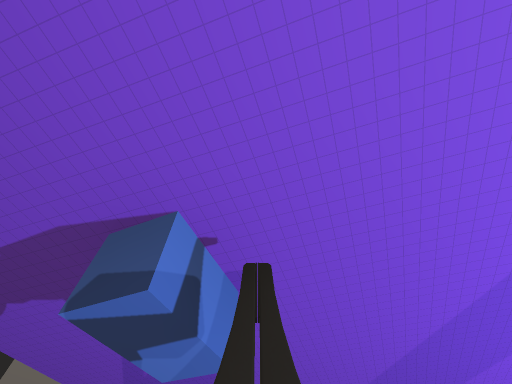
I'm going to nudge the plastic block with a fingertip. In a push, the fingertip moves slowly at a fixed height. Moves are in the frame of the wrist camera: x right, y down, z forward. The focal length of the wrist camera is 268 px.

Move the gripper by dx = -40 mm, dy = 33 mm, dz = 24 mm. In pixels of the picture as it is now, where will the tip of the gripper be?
[181, 315]

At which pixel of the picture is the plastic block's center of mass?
[169, 300]

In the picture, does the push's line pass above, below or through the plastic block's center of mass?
Below it

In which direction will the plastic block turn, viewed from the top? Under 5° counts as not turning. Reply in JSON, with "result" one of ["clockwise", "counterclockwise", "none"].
{"result": "clockwise"}
